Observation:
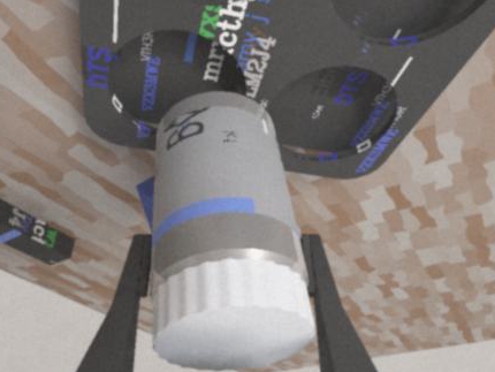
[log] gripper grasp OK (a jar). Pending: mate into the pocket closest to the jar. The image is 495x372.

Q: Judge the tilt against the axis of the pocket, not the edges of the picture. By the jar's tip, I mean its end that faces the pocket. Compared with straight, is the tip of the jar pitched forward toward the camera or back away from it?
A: The tip is pitched back away from the camera.
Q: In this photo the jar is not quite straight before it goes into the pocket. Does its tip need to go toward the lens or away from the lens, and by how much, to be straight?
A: Toward the lens, 5°
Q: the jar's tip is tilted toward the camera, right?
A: no
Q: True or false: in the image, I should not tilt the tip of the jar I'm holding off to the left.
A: True
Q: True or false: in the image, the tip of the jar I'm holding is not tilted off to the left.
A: False
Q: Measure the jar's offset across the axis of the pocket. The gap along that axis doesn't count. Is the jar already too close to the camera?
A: No
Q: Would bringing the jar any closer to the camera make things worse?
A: No
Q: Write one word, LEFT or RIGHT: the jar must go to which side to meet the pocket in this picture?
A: LEFT
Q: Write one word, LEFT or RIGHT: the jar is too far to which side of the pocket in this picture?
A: RIGHT
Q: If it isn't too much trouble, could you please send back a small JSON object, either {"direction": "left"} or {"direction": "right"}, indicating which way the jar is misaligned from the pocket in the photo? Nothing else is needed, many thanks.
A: {"direction": "right"}
